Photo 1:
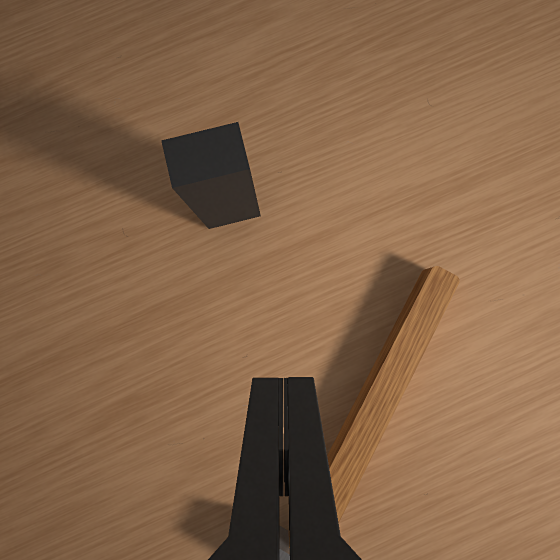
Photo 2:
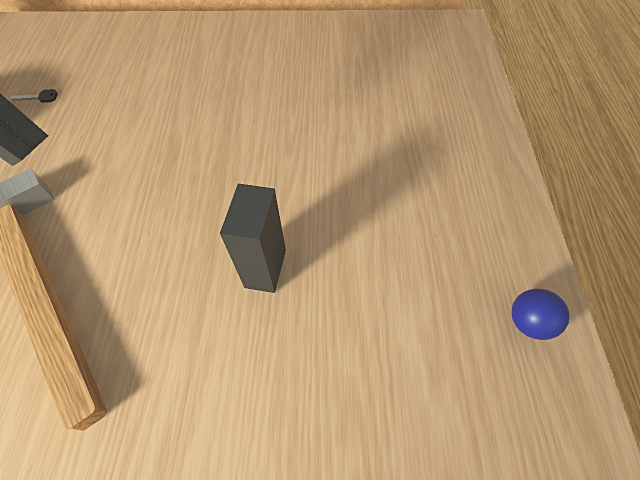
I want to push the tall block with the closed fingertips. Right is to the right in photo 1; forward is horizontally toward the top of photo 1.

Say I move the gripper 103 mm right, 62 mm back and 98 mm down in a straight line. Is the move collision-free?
Yes
